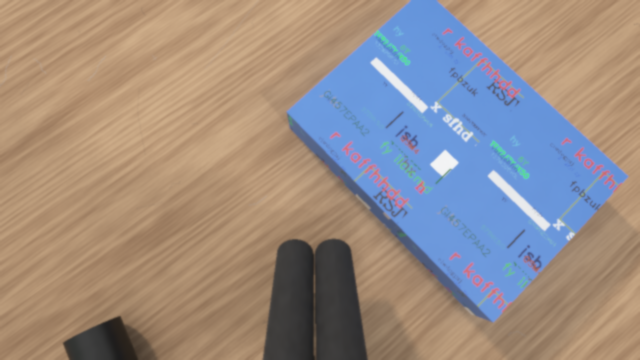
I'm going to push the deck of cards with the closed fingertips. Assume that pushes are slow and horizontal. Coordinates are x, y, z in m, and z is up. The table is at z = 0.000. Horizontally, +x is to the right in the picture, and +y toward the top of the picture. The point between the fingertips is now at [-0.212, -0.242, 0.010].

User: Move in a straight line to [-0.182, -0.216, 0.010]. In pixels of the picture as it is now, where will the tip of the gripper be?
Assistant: [411, 183]

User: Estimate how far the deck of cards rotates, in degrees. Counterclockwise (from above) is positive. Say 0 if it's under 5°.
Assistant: 0
